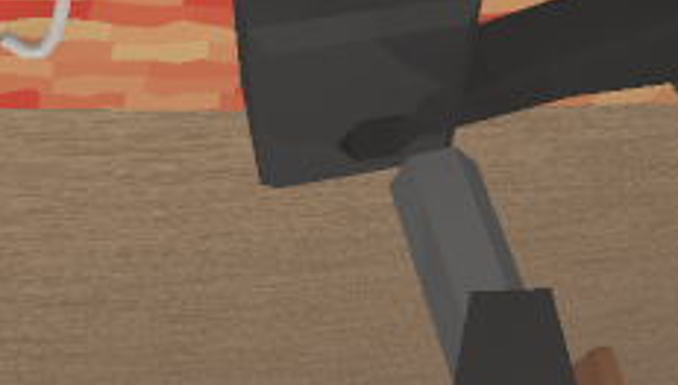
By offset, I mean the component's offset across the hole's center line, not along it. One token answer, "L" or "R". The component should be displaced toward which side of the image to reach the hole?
L
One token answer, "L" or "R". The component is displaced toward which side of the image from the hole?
R
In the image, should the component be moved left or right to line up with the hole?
Left
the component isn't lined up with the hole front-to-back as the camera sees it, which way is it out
forward, toward the camera
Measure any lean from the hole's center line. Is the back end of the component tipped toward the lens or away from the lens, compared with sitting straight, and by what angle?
Toward the lens, 5.9°
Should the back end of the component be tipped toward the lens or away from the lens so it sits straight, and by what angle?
Away from the lens, 5.9°
